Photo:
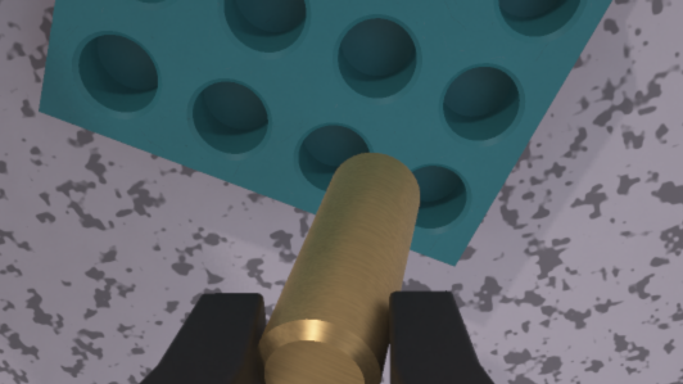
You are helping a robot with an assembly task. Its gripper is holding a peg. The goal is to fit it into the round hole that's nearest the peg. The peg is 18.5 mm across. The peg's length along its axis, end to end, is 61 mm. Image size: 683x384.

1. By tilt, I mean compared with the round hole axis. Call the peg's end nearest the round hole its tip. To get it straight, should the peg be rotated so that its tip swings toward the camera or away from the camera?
Toward the camera

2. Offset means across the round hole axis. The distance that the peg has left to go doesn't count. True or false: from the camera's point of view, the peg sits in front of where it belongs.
False

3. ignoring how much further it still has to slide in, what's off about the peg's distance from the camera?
it's too far

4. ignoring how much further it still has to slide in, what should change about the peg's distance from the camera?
make it closer

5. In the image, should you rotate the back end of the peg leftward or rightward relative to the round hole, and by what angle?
Rightward, 8.1°
